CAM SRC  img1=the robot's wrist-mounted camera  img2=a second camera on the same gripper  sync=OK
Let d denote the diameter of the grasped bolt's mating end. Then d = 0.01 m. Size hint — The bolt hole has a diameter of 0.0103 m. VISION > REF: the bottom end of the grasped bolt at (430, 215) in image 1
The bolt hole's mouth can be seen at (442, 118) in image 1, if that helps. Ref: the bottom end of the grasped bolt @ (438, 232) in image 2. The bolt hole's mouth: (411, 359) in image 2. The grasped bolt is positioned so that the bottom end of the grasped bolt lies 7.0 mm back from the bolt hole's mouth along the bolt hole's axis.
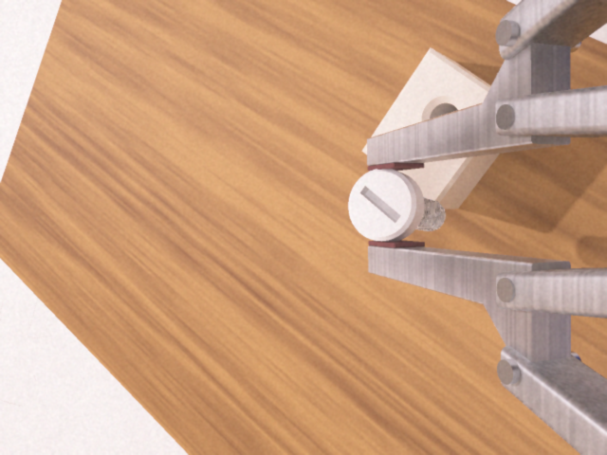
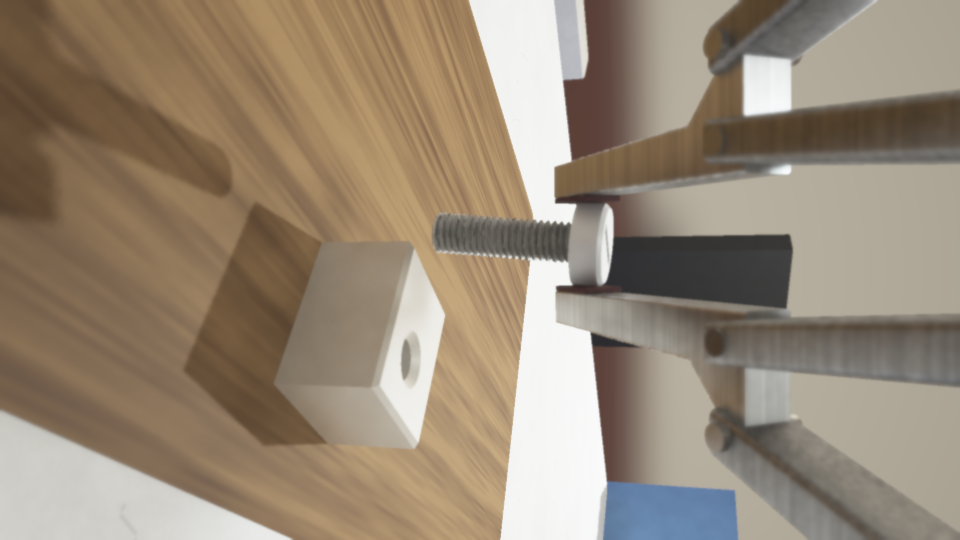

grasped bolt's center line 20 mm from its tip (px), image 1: (408, 210)
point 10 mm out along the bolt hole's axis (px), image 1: (431, 114)
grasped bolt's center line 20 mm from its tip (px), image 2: (517, 238)
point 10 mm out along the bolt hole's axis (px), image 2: (450, 360)
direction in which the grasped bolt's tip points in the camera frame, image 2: [-0.95, -0.09, 0.29]
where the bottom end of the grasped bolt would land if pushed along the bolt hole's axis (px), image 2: (411, 232)
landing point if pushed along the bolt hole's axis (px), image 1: (438, 215)
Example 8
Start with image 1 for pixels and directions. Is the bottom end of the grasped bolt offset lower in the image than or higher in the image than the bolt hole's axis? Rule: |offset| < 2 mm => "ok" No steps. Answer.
lower
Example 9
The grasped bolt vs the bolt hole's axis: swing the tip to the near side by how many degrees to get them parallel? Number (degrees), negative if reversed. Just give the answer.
1
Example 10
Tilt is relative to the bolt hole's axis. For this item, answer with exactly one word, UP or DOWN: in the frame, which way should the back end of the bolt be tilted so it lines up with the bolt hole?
DOWN
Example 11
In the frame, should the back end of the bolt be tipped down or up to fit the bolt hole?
down
